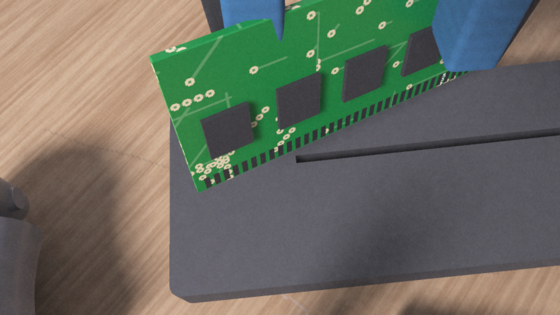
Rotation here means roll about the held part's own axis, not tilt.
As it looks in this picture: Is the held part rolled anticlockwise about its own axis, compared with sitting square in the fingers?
yes

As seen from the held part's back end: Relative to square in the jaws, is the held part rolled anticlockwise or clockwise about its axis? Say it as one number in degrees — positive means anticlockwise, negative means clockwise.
22.3

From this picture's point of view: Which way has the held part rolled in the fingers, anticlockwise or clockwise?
anticlockwise

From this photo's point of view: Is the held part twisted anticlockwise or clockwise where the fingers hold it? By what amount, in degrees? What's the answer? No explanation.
22.3° anticlockwise
